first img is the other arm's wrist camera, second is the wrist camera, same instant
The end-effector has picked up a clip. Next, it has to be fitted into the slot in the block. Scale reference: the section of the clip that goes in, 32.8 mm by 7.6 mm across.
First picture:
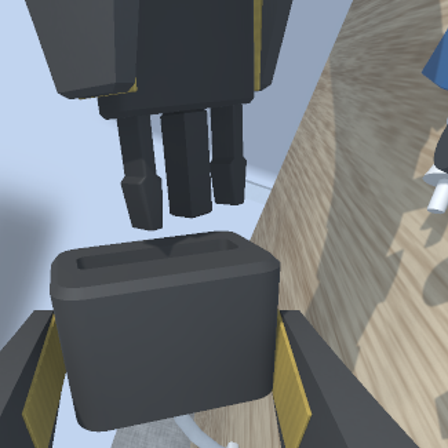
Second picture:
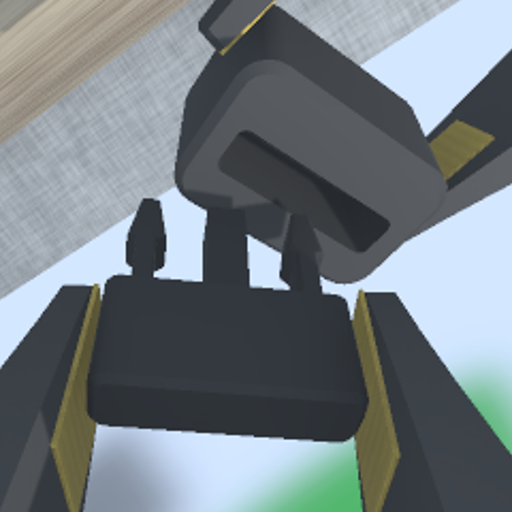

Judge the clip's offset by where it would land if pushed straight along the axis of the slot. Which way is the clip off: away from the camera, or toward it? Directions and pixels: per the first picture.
away

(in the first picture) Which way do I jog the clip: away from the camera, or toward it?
toward

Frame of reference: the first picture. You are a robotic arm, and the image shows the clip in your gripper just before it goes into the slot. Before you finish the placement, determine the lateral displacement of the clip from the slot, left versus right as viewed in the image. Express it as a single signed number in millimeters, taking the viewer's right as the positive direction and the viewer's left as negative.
+7.9 mm

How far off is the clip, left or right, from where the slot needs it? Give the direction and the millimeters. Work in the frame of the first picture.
7.9 mm right

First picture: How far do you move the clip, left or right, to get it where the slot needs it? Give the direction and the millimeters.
7.9 mm left

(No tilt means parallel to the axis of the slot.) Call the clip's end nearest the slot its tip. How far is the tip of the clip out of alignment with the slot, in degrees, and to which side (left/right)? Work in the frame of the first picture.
2 degrees, right

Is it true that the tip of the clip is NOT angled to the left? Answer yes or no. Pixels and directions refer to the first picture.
yes
